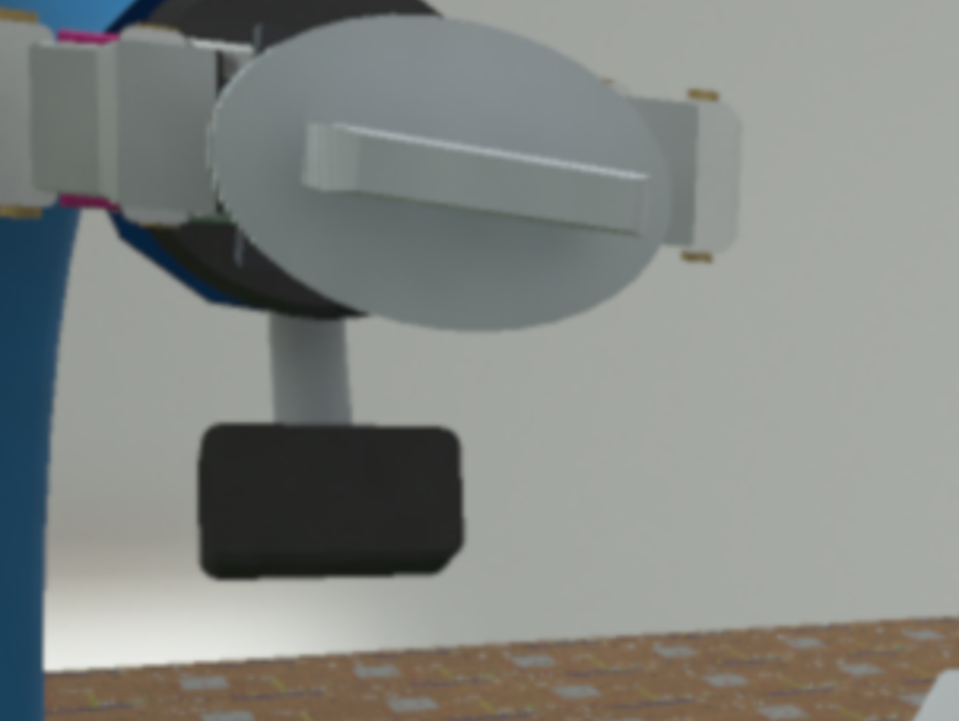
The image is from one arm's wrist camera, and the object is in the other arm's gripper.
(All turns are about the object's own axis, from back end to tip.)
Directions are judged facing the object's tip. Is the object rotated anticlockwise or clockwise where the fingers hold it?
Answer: Clockwise
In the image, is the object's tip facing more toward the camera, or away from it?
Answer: Toward
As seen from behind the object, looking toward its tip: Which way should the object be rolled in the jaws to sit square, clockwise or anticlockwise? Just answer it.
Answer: Clockwise
